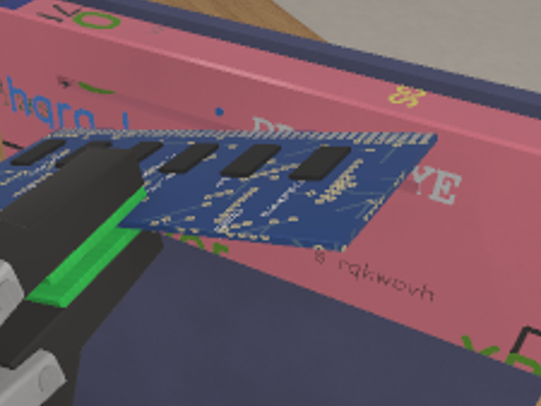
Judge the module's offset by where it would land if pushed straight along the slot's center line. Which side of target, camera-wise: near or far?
Near.

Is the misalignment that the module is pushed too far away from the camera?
No

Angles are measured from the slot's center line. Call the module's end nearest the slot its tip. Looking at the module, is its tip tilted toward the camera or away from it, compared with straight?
away

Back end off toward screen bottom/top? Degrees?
Toward screen top, 3°

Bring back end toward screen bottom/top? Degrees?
Toward screen bottom, 3°

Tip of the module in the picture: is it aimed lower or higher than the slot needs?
lower

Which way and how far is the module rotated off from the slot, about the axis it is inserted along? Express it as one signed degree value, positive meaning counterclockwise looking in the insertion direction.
+15°
